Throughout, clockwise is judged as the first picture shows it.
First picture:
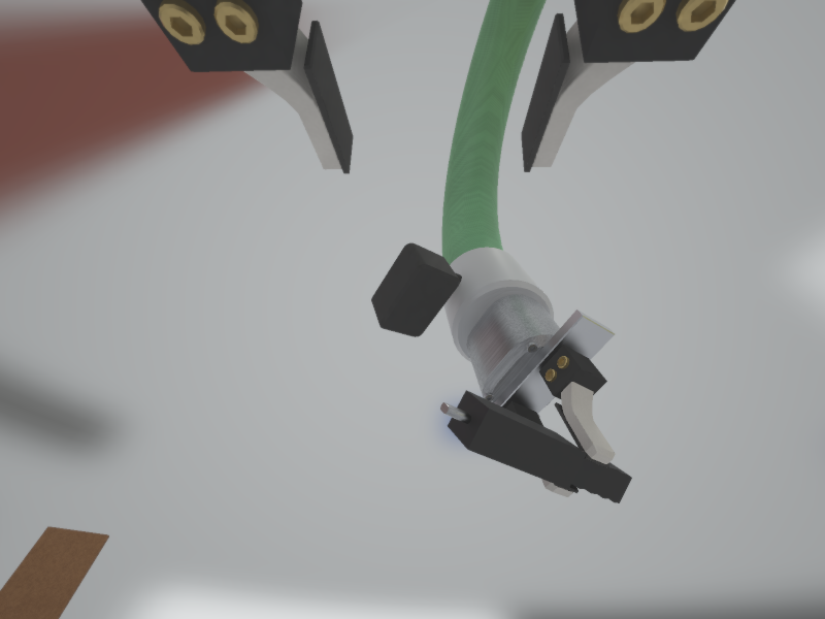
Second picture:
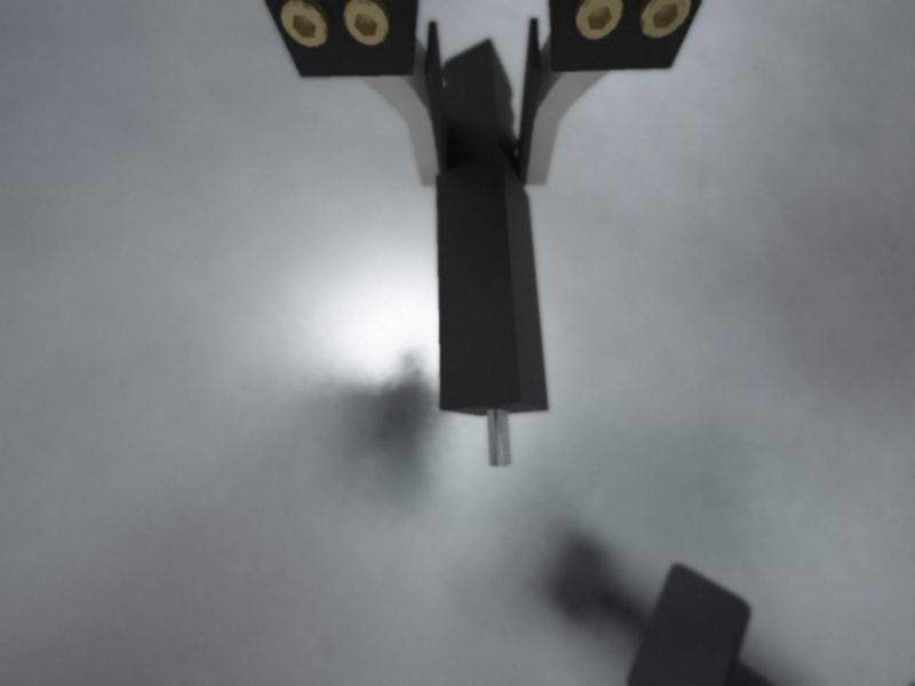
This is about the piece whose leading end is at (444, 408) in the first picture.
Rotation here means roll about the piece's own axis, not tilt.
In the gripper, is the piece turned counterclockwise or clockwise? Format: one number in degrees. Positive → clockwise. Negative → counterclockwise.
-24
